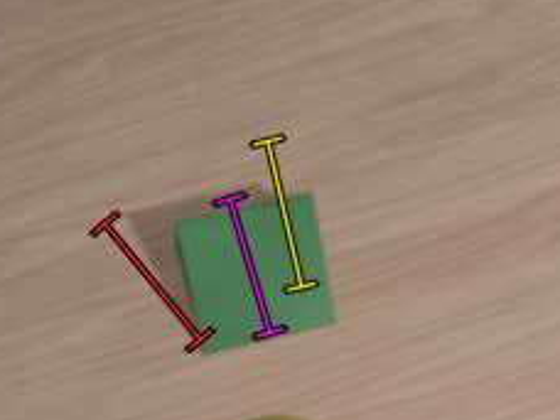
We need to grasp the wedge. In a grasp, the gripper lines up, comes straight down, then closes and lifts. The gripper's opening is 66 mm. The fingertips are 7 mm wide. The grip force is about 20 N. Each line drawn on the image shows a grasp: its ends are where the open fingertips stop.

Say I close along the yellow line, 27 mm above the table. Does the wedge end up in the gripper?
No
